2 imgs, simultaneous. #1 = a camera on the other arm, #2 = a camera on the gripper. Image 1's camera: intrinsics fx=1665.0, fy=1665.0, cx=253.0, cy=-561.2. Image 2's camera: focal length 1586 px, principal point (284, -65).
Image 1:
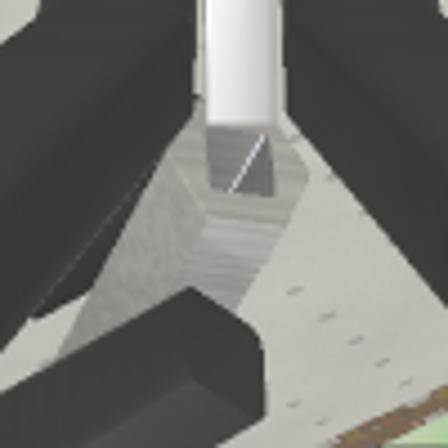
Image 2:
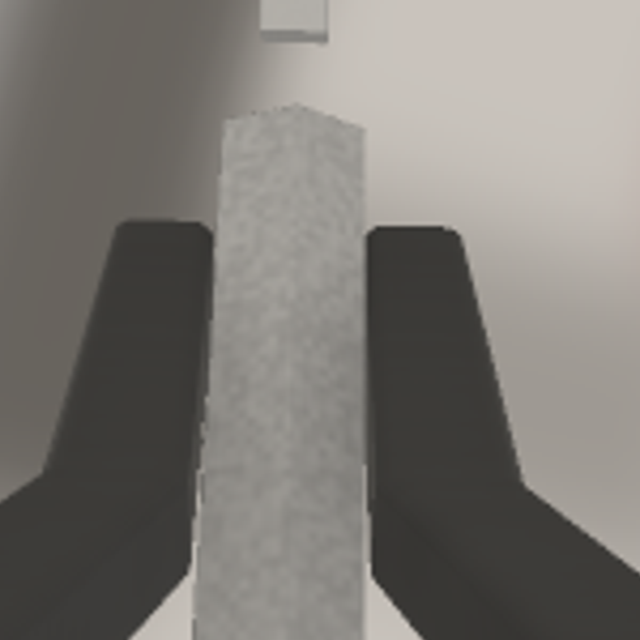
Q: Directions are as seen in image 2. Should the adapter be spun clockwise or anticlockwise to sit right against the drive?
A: anticlockwise

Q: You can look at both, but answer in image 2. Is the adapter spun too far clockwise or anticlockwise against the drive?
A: clockwise

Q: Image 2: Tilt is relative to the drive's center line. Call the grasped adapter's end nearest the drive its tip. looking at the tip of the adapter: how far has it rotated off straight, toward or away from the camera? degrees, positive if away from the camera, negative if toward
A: +21°

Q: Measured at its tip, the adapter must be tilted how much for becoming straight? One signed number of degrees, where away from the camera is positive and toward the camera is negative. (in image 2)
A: -21°
